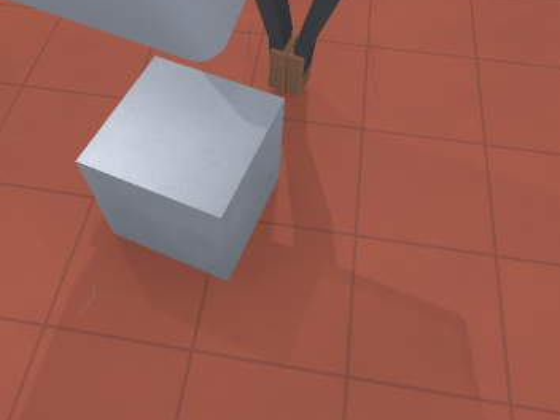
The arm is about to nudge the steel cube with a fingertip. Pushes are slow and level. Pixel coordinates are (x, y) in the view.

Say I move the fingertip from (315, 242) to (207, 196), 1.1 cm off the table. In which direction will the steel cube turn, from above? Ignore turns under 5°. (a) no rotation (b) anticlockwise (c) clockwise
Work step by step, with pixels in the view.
In the view, it goes mostly left.
The center of mass is at (192, 170). Projected to the push's height, it's at (195, 190).
The push's line passes through the center of mass.
Pushing left, through the center of mass, slides it with almost no turn.
Answer: a
